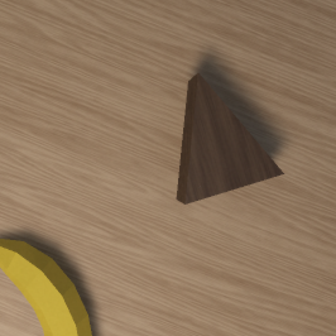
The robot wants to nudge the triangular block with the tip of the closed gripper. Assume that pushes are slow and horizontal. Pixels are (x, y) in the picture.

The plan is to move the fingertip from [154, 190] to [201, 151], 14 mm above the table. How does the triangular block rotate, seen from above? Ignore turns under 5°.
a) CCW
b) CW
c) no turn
c
